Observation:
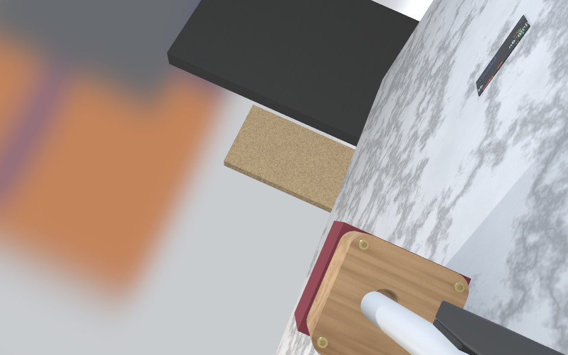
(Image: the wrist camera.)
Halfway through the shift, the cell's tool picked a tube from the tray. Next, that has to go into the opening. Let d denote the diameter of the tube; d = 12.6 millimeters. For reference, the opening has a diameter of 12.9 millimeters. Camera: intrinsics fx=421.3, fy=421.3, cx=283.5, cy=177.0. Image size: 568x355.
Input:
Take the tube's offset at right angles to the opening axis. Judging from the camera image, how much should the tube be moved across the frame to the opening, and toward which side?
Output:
5 mm toward the right

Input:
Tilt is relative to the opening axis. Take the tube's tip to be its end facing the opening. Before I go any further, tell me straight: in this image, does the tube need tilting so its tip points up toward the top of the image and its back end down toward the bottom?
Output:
No

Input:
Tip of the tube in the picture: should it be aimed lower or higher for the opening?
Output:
lower

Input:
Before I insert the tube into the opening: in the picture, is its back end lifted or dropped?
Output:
Dropped

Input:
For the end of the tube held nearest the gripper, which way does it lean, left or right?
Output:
right

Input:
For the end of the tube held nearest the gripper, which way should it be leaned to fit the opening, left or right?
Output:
left
